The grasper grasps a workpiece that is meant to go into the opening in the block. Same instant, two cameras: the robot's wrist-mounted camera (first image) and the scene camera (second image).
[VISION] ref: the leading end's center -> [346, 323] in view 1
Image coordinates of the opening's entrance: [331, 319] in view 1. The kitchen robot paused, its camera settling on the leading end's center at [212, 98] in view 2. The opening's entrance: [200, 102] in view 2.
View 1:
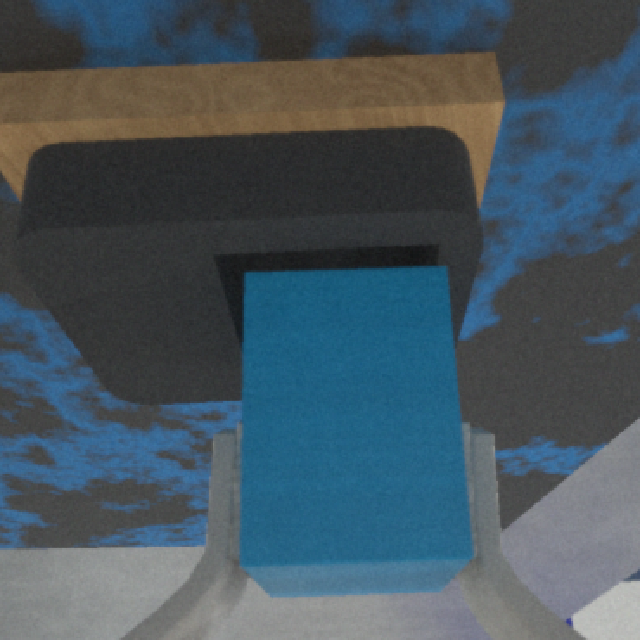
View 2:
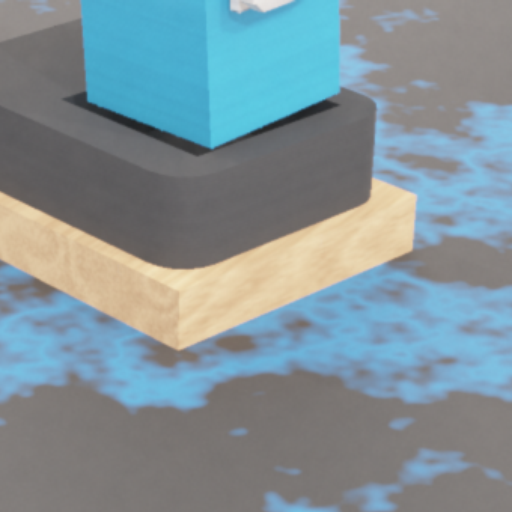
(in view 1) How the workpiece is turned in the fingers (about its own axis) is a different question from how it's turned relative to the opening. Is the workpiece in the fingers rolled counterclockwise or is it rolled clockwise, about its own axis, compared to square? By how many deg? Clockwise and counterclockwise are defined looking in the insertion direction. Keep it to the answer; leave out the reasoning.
0°
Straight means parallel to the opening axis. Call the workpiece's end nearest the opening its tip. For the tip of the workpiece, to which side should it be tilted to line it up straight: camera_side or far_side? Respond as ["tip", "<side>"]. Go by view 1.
["tip", "far_side"]
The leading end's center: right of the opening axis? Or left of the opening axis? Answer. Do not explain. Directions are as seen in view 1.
right
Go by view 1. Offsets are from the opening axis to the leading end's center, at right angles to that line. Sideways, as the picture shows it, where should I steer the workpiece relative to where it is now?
Further left
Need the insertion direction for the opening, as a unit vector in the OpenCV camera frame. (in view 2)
[0.01, 0.88, 0.48]
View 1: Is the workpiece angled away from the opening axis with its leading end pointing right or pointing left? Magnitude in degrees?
right, 1°
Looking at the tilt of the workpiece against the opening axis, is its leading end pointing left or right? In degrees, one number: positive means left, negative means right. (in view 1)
-1
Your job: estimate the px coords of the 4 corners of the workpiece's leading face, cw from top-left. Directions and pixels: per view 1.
[244, 270], [446, 264], [424, 364], [270, 369]
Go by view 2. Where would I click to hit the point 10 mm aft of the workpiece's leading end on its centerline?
[210, 36]
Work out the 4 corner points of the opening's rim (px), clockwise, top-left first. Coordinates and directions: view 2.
[60, 99], [202, 53], [341, 105], [197, 156]
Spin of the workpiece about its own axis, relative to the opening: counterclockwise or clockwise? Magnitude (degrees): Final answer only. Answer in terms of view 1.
0°
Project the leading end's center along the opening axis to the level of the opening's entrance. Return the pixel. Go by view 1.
[346, 317]
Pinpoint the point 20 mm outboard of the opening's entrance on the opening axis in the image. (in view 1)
[337, 434]
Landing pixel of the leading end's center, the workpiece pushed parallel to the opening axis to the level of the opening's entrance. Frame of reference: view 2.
[212, 105]
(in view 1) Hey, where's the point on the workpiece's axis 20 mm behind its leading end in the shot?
[351, 443]
